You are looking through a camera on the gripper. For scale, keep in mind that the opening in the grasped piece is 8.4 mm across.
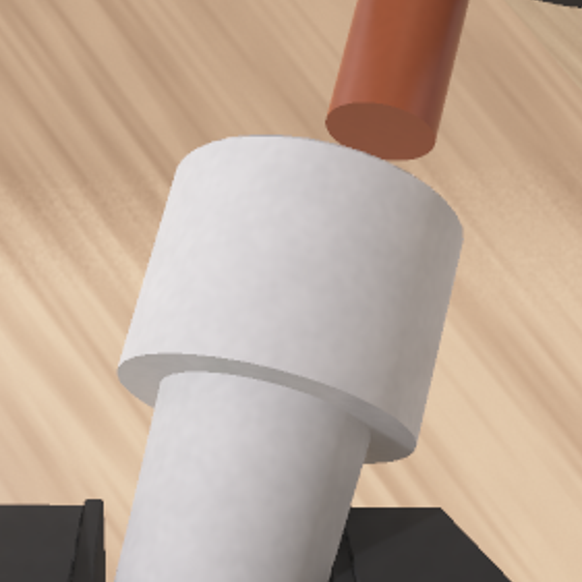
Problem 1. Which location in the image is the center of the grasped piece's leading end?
(317, 210)
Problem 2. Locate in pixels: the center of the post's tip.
(380, 132)
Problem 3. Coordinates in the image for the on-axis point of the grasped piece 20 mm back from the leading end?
(241, 498)
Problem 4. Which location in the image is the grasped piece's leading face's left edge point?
(176, 176)
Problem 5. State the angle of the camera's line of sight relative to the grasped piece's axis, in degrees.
65°
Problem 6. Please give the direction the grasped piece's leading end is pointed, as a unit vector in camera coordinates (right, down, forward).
[0.26, -0.94, 0.24]
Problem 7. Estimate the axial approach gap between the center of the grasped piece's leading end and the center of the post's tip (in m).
0.008 m
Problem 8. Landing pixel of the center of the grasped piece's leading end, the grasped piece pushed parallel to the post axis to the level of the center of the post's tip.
(345, 102)
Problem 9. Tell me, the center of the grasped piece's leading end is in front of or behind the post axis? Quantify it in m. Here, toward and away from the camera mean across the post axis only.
In front, 0.003 m
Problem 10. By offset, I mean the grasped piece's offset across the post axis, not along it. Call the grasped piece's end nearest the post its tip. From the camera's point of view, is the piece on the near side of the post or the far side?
The near side.
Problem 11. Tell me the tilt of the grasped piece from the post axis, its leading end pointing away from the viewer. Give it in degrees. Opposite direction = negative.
1
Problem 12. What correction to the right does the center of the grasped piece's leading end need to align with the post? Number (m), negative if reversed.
0.003
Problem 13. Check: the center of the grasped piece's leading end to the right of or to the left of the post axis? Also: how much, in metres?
Left, 0.003 m
